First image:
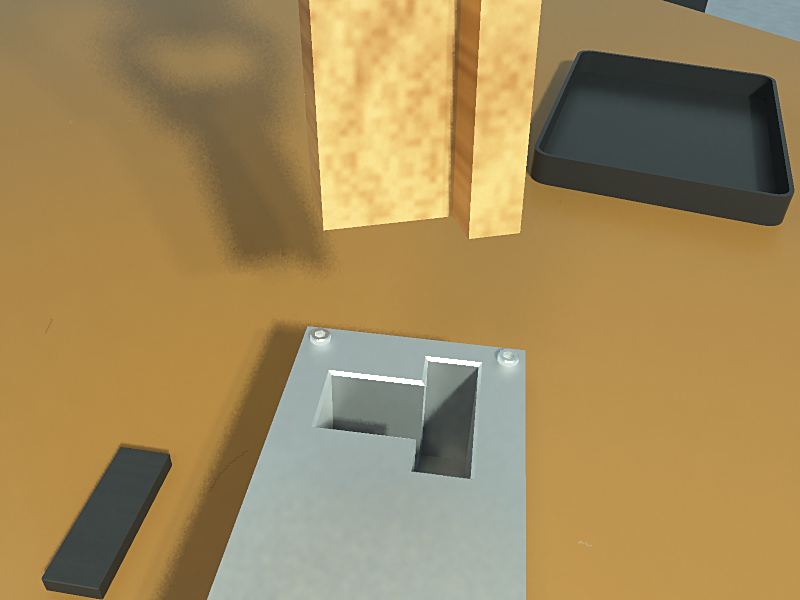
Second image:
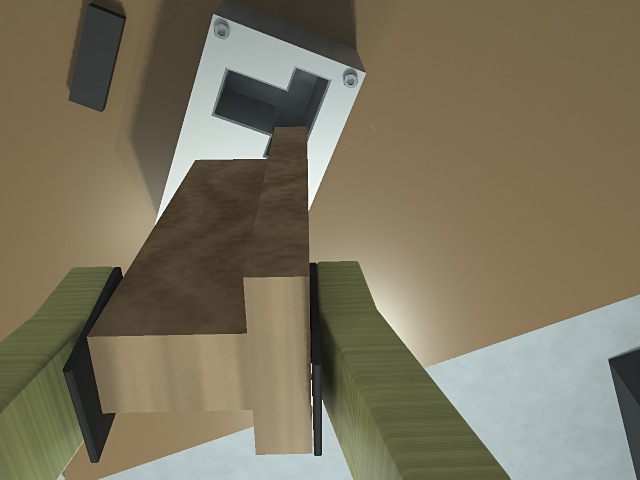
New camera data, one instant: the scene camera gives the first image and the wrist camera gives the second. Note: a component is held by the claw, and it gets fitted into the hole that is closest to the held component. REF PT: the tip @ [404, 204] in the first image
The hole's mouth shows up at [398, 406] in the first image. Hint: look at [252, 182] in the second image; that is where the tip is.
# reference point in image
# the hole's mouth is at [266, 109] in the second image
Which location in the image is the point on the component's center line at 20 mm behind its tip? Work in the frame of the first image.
[404, 118]
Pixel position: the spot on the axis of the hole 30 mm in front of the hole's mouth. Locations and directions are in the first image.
[402, 326]
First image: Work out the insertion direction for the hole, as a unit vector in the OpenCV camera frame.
[-0.03, 0.79, 0.61]
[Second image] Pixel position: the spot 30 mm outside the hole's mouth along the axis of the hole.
[263, 131]
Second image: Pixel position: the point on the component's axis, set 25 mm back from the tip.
[246, 206]
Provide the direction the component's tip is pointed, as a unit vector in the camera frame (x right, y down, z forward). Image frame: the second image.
[-0.02, -0.41, 0.91]
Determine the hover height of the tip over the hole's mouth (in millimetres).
70
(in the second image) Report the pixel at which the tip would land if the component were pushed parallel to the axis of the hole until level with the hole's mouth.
[262, 119]
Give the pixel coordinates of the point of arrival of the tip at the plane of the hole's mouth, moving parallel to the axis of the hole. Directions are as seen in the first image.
[395, 420]
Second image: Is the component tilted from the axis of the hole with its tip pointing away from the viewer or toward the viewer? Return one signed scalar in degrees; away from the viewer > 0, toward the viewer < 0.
6
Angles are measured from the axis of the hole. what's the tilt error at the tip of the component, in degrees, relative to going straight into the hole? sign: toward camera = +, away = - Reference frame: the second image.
-6°
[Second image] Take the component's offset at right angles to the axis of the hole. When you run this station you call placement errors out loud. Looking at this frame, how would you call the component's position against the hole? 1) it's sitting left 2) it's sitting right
1
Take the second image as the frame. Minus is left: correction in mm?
1 mm
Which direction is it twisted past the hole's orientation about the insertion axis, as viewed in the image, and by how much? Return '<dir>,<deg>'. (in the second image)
counterclockwise,21
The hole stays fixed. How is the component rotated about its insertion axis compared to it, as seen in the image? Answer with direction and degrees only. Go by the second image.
counterclockwise 21 degrees
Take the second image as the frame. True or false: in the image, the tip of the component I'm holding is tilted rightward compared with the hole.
True
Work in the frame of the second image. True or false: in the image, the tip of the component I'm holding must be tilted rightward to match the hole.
False
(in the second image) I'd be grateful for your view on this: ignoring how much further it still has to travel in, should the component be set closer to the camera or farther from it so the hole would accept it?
closer
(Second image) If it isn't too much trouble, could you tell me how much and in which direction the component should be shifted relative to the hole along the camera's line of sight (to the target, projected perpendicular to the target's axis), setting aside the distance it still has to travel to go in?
5 mm toward the camera
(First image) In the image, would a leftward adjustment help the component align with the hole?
No
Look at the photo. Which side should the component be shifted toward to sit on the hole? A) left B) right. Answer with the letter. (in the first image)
B
